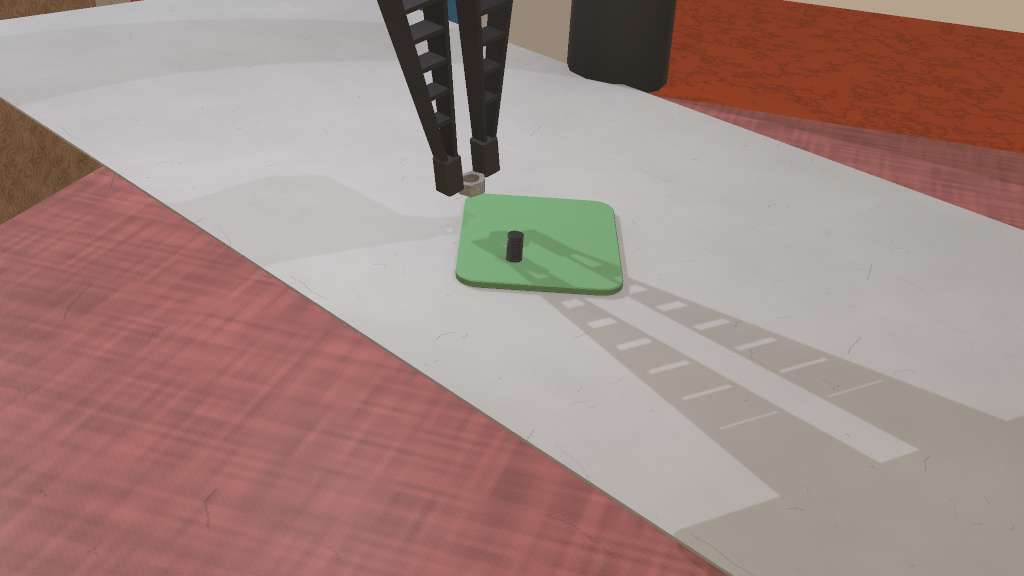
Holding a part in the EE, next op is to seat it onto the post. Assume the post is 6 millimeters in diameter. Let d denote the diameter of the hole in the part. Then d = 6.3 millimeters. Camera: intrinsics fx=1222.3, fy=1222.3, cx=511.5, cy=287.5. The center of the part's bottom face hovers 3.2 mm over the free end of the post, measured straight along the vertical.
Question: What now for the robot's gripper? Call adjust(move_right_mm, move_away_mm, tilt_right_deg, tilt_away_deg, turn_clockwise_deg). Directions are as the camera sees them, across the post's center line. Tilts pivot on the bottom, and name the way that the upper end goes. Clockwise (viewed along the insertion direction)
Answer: adjust(16.8, -29.4, 7, 8, 0)
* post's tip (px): (515, 233)
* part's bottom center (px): (472, 190)
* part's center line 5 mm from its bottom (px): (471, 178)
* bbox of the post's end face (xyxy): [507, 230, 523, 237]
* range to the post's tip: 43.2 cm
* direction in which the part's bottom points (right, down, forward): [0.06, 0.82, 0.57]
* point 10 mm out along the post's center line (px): (517, 208)
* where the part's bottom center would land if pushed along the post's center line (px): (471, 197)
